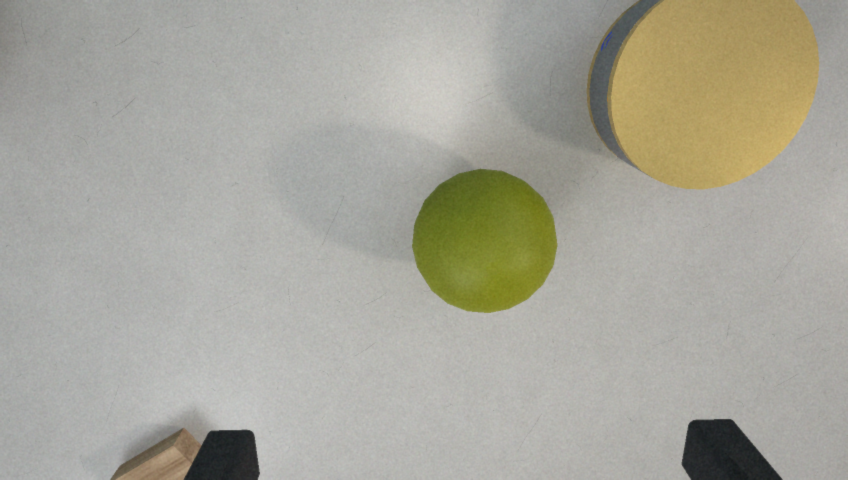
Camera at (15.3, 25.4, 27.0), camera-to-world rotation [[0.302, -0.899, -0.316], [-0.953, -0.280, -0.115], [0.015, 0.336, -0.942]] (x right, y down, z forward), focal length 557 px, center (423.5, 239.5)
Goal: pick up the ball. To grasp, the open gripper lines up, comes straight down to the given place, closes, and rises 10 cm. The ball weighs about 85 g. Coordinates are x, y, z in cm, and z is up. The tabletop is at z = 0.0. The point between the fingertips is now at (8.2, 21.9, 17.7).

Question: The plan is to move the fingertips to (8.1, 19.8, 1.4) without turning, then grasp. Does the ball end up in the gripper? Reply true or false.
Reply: true

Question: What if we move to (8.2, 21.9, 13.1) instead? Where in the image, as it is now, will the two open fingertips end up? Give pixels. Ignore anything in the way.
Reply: (301, 337) and (608, 331)

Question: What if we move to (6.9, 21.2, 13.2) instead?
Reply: (316, 383) and (616, 376)

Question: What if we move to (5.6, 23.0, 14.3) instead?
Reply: (234, 430) and (551, 422)

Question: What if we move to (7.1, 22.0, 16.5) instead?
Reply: (260, 455) and (636, 446)
